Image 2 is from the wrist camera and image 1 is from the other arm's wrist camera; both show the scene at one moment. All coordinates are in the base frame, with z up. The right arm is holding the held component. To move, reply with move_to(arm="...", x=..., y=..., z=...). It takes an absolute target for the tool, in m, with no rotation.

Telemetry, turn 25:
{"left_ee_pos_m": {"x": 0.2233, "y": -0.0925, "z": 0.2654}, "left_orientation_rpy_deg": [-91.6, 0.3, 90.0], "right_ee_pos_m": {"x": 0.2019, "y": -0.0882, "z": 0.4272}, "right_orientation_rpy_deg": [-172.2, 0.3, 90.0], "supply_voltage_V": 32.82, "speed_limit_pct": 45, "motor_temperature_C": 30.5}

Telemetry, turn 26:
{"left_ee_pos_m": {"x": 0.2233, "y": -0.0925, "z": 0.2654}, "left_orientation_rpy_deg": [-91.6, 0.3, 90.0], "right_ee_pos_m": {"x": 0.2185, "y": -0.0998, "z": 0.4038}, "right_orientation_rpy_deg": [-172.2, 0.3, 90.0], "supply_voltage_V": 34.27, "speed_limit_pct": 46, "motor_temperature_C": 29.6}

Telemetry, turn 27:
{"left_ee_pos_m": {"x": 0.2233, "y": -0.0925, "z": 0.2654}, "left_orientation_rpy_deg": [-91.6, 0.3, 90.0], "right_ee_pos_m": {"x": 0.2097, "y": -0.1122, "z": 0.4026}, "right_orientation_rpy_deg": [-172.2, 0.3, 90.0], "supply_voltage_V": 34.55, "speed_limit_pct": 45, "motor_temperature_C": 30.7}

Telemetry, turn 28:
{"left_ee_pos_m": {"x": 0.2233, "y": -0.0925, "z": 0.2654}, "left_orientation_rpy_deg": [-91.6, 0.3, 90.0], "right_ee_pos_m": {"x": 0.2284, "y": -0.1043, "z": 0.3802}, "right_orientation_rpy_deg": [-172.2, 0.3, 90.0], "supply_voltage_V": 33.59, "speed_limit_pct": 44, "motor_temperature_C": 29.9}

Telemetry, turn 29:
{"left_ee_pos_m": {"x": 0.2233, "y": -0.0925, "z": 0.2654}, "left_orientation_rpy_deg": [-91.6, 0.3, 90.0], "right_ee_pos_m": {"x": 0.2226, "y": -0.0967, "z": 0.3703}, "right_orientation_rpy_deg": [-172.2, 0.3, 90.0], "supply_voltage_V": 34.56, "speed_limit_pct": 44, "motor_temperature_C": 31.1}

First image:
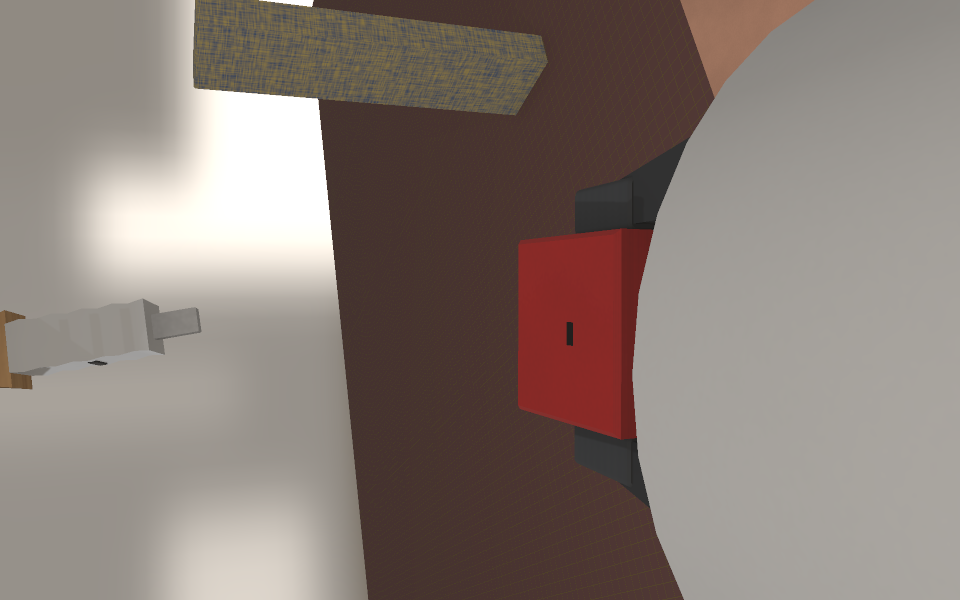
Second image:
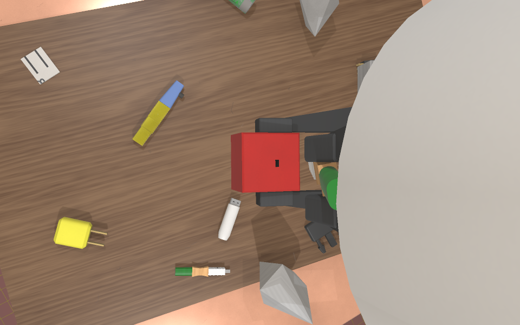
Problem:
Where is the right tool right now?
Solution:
{"x": 0.2226, "y": -0.0967, "z": 0.3703}
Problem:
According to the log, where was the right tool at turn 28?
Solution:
{"x": 0.2284, "y": -0.1043, "z": 0.3802}
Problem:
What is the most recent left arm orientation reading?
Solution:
[-91.6, 0.3, 90.0]
